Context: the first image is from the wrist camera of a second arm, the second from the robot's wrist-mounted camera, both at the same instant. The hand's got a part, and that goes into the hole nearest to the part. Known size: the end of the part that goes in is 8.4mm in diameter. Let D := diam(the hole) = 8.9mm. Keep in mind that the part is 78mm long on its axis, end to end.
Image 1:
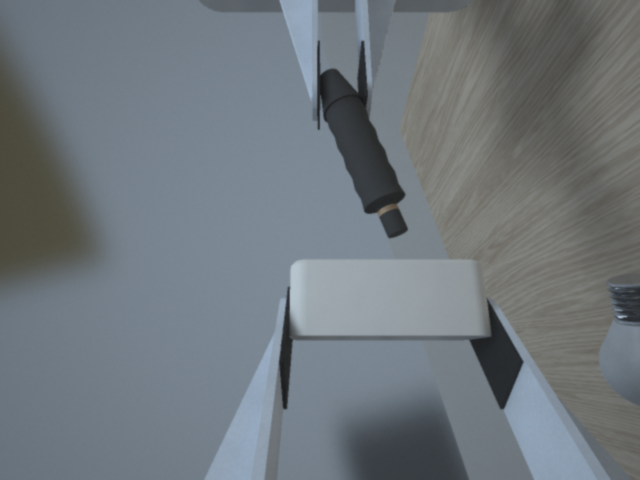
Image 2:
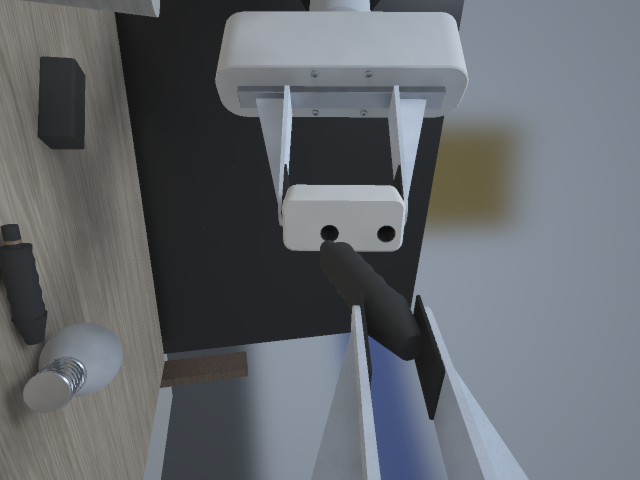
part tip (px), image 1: (398, 233)
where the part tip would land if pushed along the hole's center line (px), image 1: (400, 272)

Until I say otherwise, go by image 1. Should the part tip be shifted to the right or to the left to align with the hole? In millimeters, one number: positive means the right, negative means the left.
-0.7

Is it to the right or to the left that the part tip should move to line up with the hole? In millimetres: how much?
0.7 mm left

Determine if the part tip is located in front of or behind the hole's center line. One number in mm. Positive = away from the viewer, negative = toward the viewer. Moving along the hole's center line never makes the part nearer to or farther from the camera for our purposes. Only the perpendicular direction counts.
1.2

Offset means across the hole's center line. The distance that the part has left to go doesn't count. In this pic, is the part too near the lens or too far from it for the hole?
Too far
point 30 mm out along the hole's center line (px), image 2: (329, 259)
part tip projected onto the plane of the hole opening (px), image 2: (327, 235)
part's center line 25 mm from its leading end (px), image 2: (347, 270)
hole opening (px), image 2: (329, 233)

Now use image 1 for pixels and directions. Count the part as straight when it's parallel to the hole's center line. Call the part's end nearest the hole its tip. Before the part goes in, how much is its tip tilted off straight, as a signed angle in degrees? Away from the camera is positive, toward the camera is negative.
+4°

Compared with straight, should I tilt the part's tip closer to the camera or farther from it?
Closer to the camera.
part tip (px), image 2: (327, 247)

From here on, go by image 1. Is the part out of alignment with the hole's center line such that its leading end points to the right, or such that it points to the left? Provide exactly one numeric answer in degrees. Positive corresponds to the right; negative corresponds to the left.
19
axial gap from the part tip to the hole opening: 15.2 mm
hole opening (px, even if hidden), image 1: (398, 271)
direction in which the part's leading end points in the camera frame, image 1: [0.33, 0.90, -0.29]

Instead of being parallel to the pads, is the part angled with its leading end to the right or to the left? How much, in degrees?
20 deg right

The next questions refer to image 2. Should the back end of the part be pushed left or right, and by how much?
Left, 20°

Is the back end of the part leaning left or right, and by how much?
Right, 20°
